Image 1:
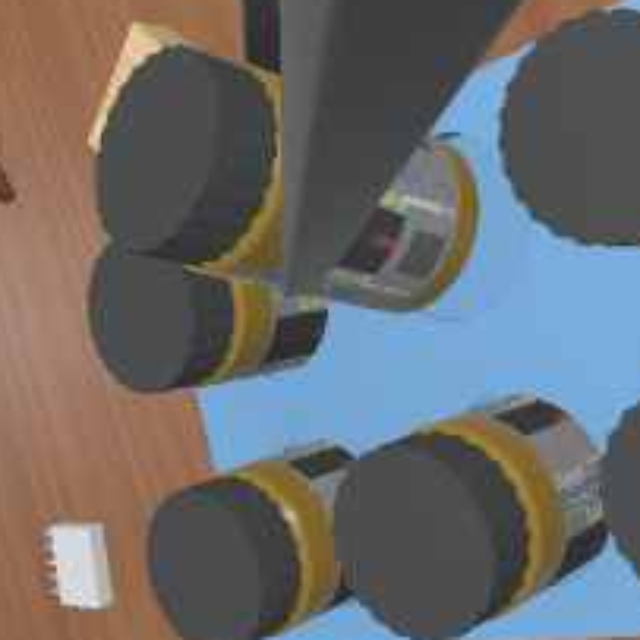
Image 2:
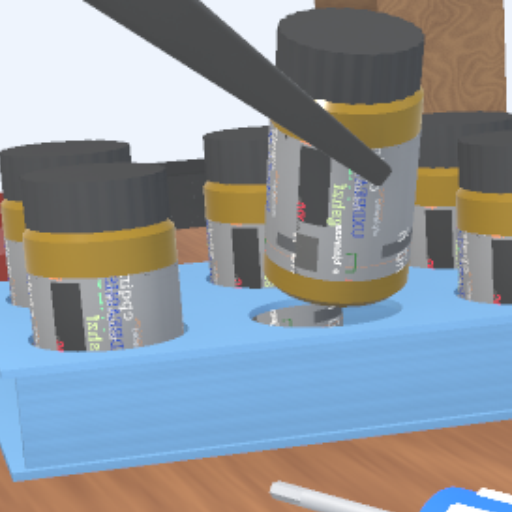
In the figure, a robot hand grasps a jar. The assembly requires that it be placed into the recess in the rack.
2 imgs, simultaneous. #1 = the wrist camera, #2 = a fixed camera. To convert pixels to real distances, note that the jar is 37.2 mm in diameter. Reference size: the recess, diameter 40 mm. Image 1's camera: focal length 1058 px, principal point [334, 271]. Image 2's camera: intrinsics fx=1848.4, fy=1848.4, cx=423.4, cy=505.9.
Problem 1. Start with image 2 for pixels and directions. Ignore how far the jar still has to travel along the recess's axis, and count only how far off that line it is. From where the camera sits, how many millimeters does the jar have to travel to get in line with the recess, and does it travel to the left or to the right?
3.0 mm, to the left

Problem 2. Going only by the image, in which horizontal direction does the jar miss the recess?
Rightward

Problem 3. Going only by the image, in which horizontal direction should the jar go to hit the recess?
Leftward

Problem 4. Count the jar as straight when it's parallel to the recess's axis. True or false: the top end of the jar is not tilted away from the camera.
True

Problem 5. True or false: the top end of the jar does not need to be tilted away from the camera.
False

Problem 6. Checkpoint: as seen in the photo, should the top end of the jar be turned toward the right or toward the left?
left

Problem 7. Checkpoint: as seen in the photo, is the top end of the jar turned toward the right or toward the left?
right

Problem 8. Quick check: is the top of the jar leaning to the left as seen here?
No.
